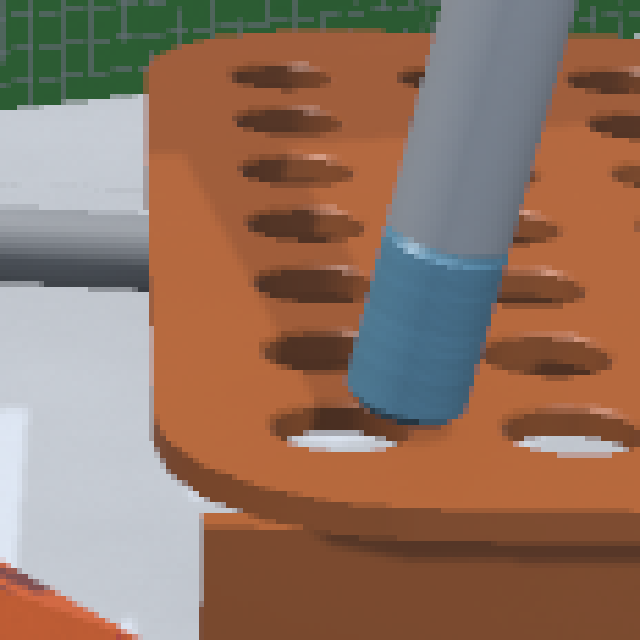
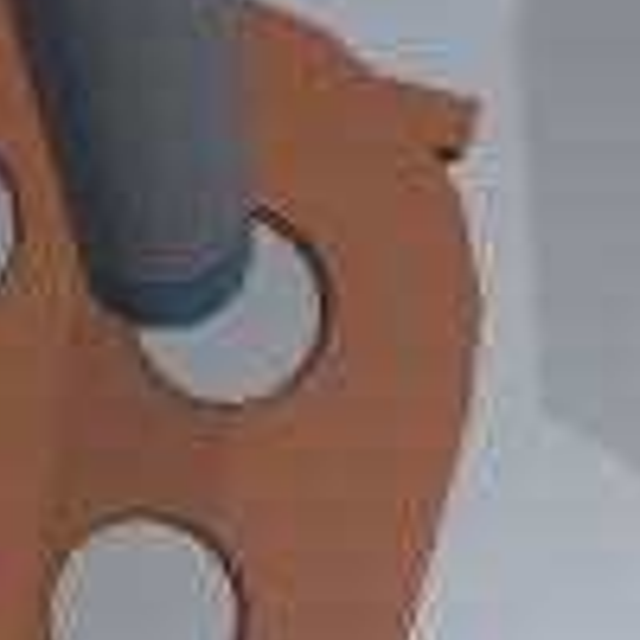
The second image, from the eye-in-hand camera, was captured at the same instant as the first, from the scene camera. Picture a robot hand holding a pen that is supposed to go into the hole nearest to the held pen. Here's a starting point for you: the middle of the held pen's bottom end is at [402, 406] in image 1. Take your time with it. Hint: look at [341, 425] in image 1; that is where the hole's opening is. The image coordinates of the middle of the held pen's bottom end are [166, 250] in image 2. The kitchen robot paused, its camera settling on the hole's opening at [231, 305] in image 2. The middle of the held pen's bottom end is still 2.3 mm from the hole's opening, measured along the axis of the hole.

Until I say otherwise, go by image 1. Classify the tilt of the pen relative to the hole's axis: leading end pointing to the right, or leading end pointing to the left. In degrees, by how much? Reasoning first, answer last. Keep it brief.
Leading end at [402, 406]
20 mm back along its center line: [467, 161]
If it were straight, that would be at [415, 151]
The difference has a component of 52.7 px to the right
At about 13.65 px/mm, that's 52.7 / 13.65 = 3.9 mm
Its rear end leans asin(3.9 / 20) = 11° that way, so its leading end points to the left
Final answer: Left, 11°
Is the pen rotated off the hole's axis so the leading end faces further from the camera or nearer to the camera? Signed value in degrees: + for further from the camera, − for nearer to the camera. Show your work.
If it were straight, the pen would be seen about 70° from end-on
It's seen about 68° from end-on
Its rear end leans 70 - 68 = 2° nearer to the camera, so its leading end points further from the camera
Final answer: 2
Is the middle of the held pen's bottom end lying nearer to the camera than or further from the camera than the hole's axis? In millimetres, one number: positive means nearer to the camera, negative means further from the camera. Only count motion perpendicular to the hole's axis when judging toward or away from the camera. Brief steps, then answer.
Leading end at [402, 406], hole at [341, 425]
Gap along the axis ≈ 2.3 mm
Pushed straight in, it lands at [401, 434]
Its miss has a component of 6.0 px nearer to the camera
Scale that way ≈ 4.52 px/mm
Offset = 6.0 / 4.52 = 1.3 mm
Final answer: 1.3
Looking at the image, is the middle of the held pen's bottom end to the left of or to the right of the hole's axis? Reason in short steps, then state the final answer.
Leading end at [402, 406], hole at [341, 425]
Gap along the axis ≈ 2.3 mm
Pushed straight in, it lands at [401, 434]
Its miss has a component of 60.3 px to the right
Scale that way ≈ 13.15 px/mm
Offset = 60.3 / 13.15 = 4.6 mm
Final answer: Right
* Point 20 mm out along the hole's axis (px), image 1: [351, 173]
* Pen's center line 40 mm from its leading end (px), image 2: [131, 46]
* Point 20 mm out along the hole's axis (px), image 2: [291, 265]
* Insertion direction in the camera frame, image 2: [0.01, -0.01, 1.00]
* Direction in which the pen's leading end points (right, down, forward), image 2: [0.17, 0.09, 0.98]
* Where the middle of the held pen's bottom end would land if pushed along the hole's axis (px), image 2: [161, 255]
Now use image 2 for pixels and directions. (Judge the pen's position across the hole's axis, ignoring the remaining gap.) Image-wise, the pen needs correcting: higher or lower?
Lower
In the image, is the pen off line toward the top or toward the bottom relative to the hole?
Toward the top
